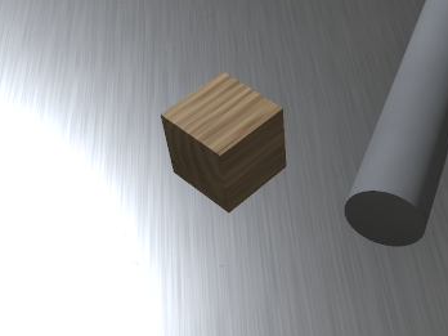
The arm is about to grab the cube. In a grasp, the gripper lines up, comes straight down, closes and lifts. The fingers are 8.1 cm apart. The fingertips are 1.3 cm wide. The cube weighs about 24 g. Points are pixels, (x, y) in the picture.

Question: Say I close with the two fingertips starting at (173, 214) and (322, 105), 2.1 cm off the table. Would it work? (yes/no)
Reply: yes
